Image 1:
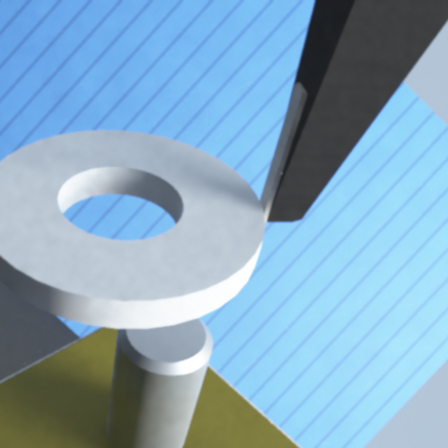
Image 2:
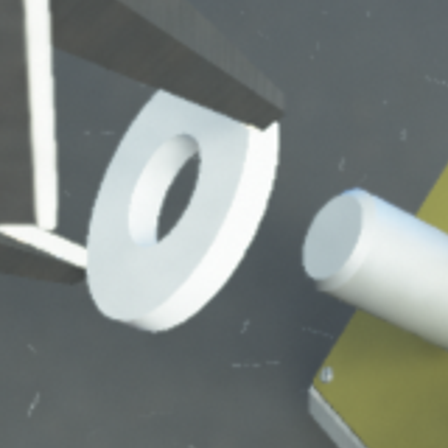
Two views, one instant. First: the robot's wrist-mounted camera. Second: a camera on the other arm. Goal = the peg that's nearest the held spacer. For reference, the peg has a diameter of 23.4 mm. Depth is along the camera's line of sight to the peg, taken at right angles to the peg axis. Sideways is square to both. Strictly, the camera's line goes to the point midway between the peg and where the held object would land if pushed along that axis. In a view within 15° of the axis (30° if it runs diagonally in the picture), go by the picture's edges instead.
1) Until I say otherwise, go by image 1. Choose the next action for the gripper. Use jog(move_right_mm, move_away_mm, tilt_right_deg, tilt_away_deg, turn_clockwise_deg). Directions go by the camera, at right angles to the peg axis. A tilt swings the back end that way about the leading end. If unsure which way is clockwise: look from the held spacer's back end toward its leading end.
jog(14.2, -1.2, 0, 0, 0)
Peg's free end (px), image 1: (166, 331)
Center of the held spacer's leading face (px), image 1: (118, 228)
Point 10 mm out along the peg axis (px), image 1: (172, 302)
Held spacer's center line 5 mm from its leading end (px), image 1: (120, 209)
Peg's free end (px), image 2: (332, 236)
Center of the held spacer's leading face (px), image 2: (190, 203)
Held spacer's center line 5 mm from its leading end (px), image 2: (172, 194)
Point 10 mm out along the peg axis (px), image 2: (297, 219)
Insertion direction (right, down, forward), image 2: [0.78, 0.29, 0.56]
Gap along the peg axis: 28 mm
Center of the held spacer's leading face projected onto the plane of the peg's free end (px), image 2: (291, 251)
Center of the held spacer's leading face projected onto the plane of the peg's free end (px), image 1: (109, 319)

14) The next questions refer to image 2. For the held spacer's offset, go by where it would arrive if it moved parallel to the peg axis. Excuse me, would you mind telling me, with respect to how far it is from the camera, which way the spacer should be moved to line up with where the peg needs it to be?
Nearer the camera

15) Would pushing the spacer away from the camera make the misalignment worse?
Yes
